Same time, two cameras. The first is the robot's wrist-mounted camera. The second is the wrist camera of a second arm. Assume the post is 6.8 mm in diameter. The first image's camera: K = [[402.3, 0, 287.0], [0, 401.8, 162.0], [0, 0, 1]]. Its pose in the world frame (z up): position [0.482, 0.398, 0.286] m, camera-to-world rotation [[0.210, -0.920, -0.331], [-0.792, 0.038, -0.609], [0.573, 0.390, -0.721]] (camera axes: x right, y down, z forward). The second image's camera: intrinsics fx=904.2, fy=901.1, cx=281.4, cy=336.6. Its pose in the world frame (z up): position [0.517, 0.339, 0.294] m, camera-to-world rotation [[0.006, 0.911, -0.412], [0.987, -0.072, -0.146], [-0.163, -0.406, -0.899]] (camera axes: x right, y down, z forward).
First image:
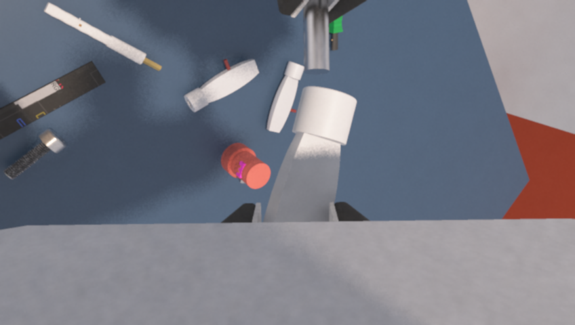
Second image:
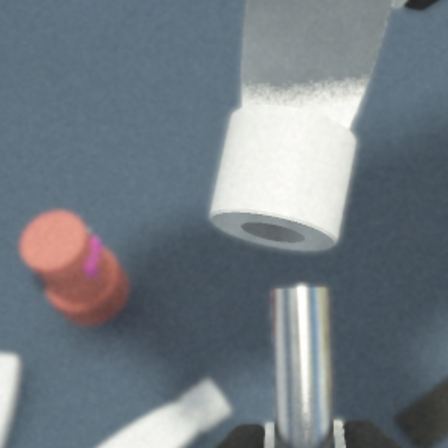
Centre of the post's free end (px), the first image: (316, 71)
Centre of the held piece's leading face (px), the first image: (329, 94)
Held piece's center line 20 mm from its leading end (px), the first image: (311, 167)
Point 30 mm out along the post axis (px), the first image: (318, 184)
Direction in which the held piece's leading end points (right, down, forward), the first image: [0.25, -0.97, 0.01]
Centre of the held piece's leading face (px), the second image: (272, 232)
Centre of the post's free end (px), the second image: (298, 289)
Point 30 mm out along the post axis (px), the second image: (289, 26)
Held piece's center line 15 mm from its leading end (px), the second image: (298, 107)
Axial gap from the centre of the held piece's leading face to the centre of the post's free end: 6.3 mm
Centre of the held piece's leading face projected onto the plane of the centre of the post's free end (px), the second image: (274, 288)
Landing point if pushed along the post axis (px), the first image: (329, 71)

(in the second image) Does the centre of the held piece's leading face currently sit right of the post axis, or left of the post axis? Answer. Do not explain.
Left

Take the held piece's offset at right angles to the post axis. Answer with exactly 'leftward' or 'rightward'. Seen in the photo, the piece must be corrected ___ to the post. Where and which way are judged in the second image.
rightward

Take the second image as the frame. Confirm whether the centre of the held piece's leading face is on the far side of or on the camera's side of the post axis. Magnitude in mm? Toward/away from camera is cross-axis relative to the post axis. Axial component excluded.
Camera's side, 2.0 mm

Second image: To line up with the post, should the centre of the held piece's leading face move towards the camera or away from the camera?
Away

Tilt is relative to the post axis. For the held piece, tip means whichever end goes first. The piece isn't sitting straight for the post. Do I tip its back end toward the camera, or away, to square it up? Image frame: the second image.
Toward

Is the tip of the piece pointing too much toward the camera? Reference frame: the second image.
Yes

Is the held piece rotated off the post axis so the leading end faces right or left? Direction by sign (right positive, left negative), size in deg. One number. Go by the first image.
15

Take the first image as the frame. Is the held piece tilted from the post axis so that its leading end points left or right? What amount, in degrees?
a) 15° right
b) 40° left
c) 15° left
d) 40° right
a
